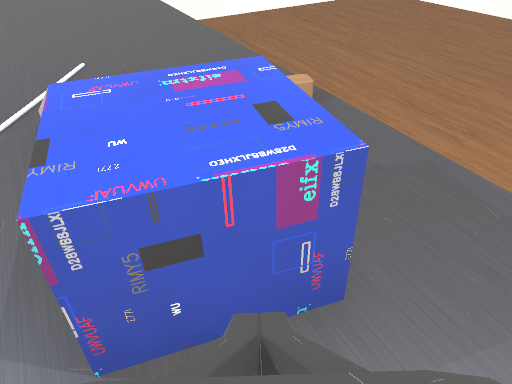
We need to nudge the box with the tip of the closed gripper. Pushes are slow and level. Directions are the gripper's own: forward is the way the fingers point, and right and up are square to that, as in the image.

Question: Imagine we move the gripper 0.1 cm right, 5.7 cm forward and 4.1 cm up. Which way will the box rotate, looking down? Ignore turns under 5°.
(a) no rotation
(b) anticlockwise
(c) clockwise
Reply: b

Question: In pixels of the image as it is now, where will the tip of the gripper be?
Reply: (258, 207)

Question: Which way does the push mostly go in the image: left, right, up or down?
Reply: up

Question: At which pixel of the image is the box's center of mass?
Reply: (193, 189)

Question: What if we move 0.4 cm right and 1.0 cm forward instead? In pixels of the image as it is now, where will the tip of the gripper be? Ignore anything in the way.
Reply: (271, 327)

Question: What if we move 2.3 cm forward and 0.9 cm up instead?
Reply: (258, 294)
